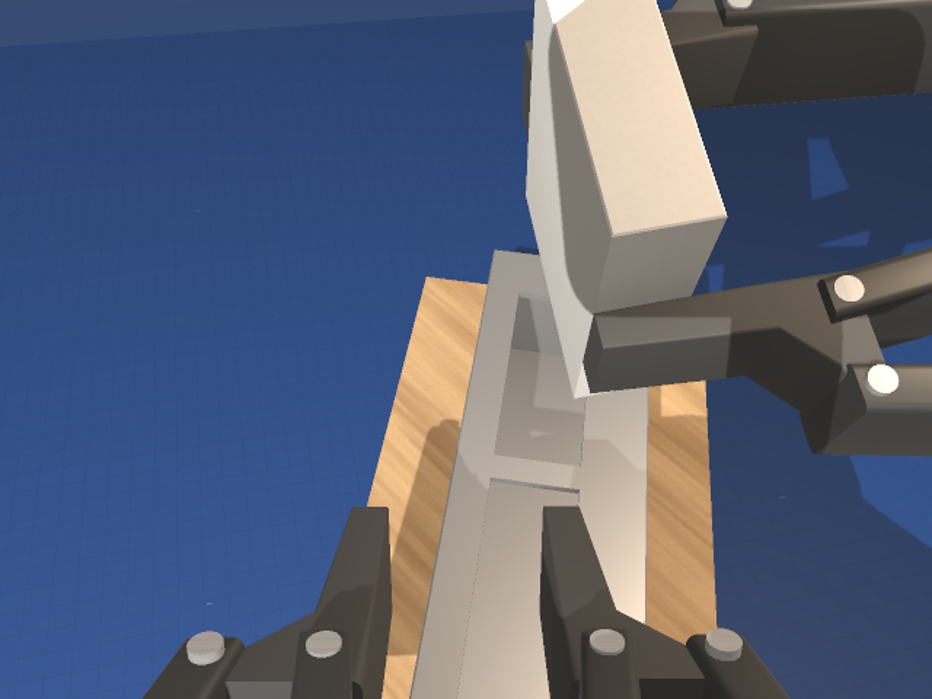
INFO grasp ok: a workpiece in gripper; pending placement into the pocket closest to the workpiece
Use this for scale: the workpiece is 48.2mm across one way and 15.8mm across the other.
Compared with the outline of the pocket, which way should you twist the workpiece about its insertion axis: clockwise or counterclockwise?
Twist it clockwise.
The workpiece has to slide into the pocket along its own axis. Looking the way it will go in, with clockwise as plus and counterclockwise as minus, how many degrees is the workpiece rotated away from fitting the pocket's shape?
-18°
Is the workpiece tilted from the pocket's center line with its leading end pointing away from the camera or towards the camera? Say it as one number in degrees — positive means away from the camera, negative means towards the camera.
21
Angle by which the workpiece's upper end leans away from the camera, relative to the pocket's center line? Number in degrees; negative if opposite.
-21
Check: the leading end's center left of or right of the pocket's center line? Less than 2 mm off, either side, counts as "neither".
Right
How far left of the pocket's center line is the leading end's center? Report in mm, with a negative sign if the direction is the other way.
-5.1
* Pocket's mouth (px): [547, 372]
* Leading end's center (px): [585, 286]
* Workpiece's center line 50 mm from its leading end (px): [612, 150]
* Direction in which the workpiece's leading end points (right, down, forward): [0.02, 0.37, 0.93]
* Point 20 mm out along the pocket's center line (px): [556, 312]
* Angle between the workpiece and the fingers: 90°
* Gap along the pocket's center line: 28.8 mm
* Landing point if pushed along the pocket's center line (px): [568, 375]
